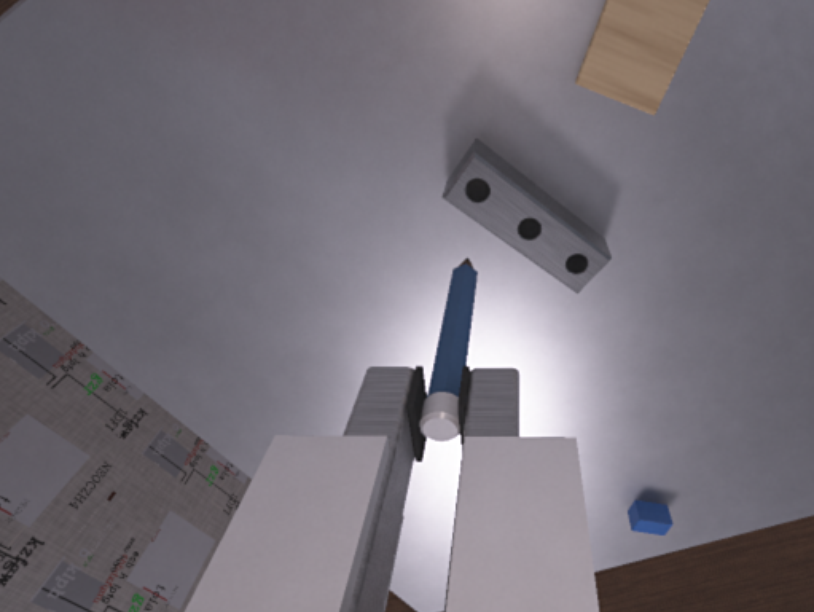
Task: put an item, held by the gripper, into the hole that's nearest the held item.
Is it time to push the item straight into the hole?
Yes. It's lined up and straight, so guide it straight in.
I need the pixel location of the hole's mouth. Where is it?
[477, 190]
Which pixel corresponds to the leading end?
[467, 258]
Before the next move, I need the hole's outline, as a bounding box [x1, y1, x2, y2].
[465, 178, 489, 202]
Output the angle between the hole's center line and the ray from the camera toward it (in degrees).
20
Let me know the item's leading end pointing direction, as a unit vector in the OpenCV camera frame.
[0.00, -0.61, 0.79]
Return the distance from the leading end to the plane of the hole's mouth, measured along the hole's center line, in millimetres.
73.0
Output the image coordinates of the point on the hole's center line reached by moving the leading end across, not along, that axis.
[467, 258]
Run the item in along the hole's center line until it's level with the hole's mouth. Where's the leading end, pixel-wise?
[477, 191]
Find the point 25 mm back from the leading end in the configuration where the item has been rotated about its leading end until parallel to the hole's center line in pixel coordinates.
[462, 292]
